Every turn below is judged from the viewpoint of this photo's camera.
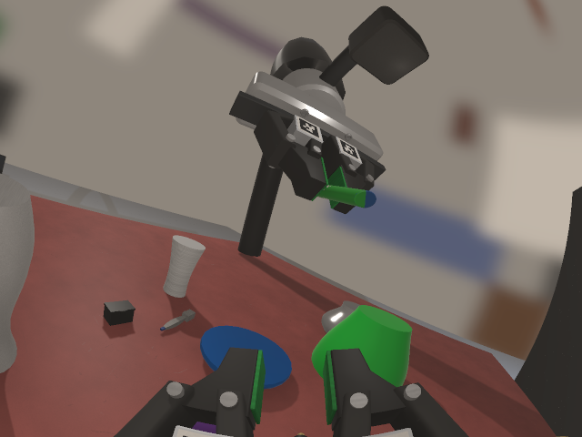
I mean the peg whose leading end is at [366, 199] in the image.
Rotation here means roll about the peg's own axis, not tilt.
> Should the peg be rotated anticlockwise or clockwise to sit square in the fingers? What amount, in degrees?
clockwise, 18°

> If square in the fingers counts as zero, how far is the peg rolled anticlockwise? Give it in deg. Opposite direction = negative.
18
